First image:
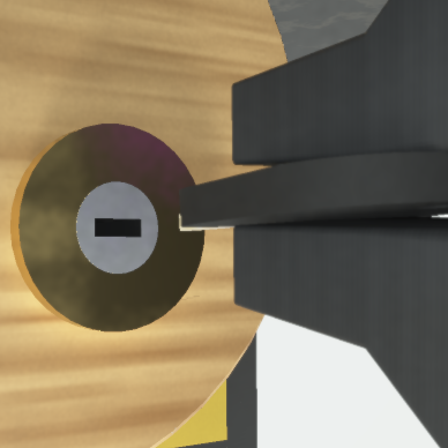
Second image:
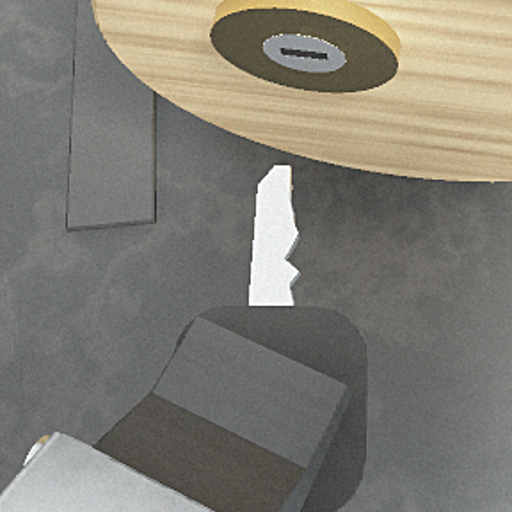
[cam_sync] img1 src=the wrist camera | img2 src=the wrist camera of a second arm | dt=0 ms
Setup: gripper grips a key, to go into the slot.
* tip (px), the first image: (187, 222)
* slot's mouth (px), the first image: (118, 227)
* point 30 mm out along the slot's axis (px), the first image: (251, 217)
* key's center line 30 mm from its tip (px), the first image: (348, 198)
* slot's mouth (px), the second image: (304, 53)
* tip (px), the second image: (283, 167)
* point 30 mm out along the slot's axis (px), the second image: (266, 248)
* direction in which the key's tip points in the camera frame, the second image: [0.03, -0.92, 0.40]
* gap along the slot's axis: 18.0 mm
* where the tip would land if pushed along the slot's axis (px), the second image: (305, 54)
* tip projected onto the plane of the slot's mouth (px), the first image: (116, 227)
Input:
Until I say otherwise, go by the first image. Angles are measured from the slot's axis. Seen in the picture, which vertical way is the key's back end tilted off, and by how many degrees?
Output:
Up, 1.7°
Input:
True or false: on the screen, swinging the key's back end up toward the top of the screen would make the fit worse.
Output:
True
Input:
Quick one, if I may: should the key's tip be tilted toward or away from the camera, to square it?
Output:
Toward
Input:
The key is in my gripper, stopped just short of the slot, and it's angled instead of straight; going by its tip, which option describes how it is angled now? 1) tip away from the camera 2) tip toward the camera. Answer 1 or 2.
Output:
1
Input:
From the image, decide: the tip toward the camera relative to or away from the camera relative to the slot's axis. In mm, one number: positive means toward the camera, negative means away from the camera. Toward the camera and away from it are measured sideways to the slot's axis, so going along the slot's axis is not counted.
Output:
0.2
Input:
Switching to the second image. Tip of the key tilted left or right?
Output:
Left
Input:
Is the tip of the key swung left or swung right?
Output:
It's swung left.
